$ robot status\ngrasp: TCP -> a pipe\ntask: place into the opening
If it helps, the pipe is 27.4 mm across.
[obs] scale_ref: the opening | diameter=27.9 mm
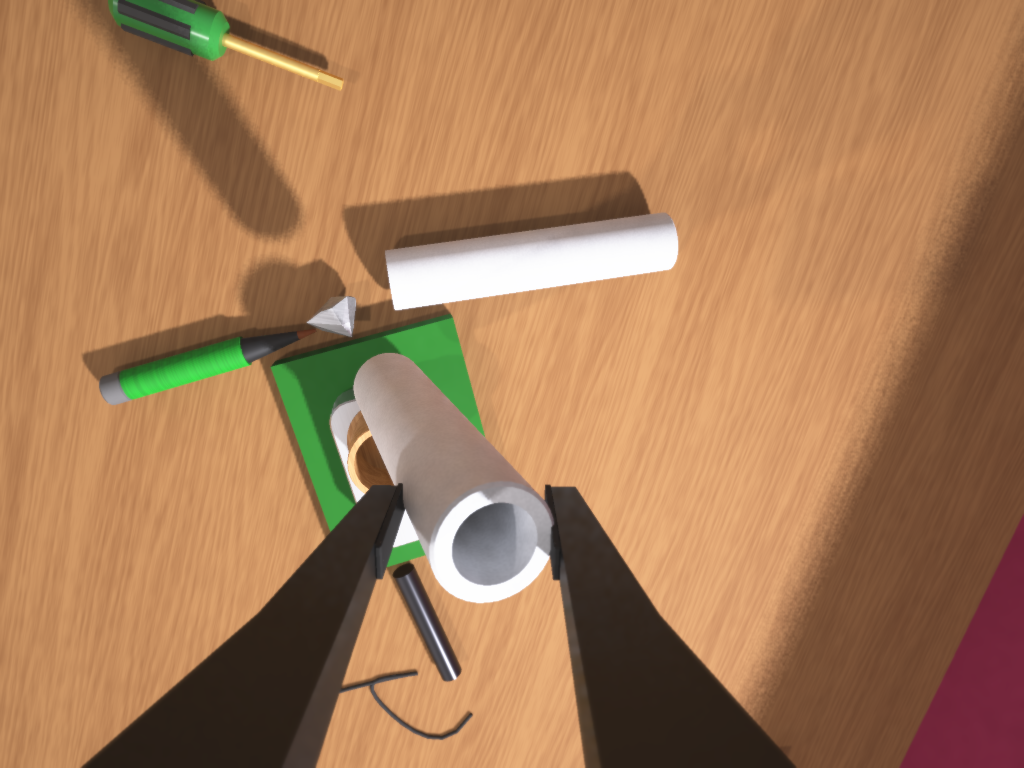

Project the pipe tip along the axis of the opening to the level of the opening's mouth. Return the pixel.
[389, 384]

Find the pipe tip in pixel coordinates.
[389, 386]

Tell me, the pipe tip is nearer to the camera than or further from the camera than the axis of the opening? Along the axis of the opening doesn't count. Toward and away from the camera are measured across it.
nearer

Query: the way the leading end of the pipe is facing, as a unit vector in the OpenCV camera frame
[-0.33, -0.24, 0.91]

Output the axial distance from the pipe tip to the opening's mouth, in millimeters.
4.5

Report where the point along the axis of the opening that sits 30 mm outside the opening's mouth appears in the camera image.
[388, 493]

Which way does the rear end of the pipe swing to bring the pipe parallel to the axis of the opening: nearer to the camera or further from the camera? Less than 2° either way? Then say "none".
none

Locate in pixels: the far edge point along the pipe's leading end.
[388, 420]

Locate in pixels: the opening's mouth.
[388, 463]

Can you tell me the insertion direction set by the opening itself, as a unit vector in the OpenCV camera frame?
[-0.17, -0.26, 0.95]

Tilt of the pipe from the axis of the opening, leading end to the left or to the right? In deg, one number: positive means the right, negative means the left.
-10

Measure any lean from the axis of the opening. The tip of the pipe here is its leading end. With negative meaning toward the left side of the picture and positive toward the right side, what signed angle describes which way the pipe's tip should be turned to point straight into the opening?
+10°
